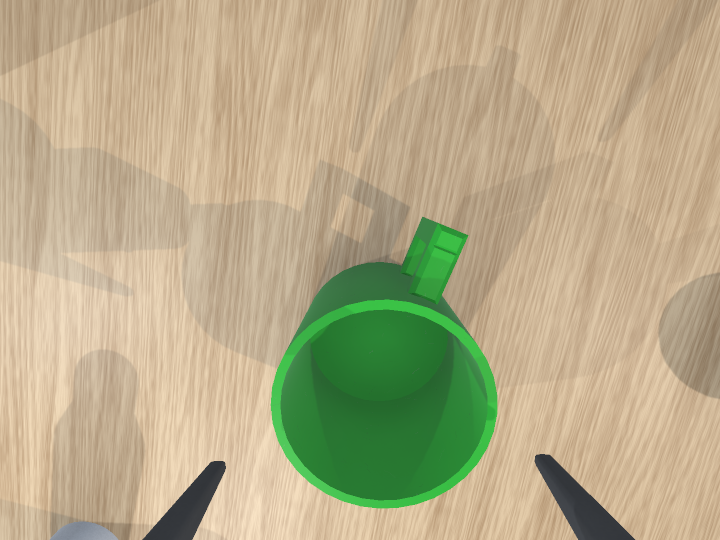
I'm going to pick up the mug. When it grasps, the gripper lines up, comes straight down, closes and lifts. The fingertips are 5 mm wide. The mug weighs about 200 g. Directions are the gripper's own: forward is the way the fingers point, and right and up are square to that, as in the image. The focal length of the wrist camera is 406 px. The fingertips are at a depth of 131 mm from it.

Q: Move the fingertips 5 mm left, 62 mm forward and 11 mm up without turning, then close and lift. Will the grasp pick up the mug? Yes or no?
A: Yes

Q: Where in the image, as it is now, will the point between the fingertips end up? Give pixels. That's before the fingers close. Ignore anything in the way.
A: (365, 356)

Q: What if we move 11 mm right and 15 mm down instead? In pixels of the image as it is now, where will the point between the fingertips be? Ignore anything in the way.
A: (412, 503)

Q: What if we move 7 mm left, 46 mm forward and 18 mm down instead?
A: (362, 432)

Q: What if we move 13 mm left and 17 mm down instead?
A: (341, 509)

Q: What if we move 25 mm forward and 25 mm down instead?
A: (379, 478)

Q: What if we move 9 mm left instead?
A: (351, 463)

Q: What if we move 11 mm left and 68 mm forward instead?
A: (351, 372)
